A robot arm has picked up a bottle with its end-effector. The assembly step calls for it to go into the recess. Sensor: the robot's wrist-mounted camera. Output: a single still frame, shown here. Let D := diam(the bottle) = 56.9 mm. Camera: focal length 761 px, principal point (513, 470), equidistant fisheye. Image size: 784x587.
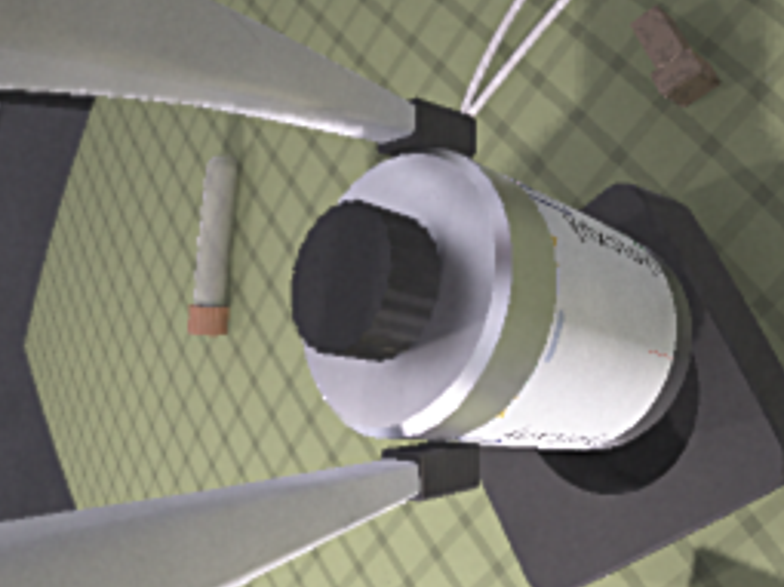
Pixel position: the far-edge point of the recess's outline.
(518, 391)
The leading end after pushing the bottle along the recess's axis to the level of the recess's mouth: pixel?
(605, 342)
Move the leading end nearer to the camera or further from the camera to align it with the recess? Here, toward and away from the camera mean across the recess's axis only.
Further
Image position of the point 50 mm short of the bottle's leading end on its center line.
(476, 309)
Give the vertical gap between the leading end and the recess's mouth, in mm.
3.8 mm
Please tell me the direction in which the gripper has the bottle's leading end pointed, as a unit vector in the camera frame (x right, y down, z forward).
[0.61, 0.00, 0.79]
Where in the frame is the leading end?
(597, 342)
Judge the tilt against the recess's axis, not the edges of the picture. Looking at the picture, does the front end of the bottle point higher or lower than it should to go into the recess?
lower
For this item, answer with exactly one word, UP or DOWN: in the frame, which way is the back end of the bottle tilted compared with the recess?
UP
